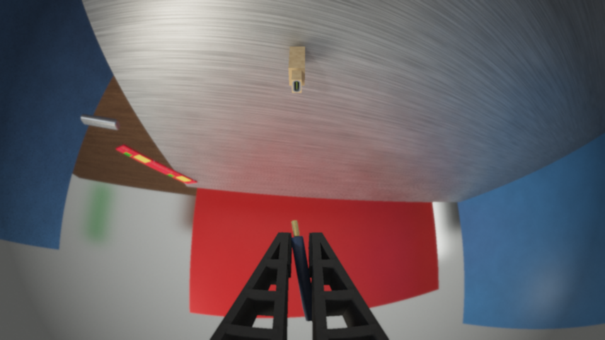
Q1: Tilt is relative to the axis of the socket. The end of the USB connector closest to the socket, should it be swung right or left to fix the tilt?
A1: It should be swung right.
